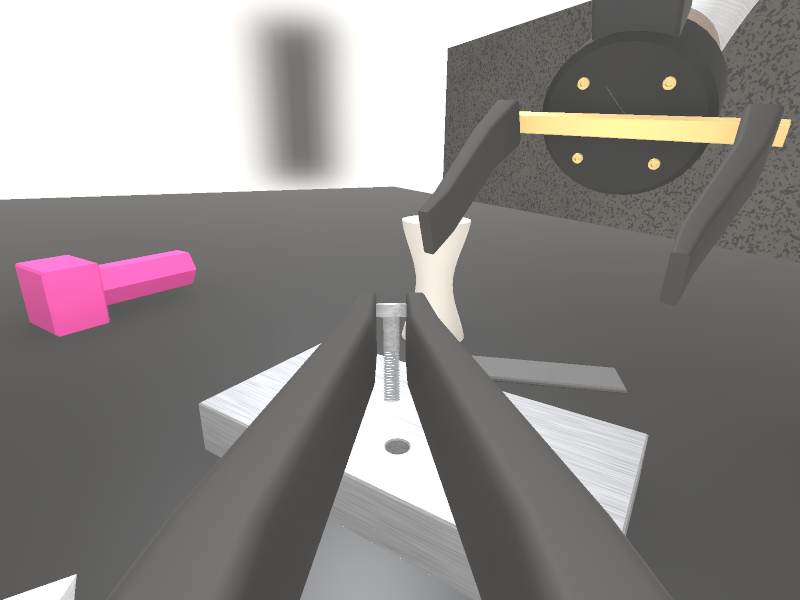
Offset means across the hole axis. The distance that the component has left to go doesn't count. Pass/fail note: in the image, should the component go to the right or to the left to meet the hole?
To the right

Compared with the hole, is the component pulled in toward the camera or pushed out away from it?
Pushed out

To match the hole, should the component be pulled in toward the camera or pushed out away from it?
Pulled in

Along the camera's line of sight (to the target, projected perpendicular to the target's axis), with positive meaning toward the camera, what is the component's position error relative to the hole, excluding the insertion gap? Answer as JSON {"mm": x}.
{"mm": -4.3}

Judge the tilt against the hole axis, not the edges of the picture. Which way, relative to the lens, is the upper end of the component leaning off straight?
Away from the lens

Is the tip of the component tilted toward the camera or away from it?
toward
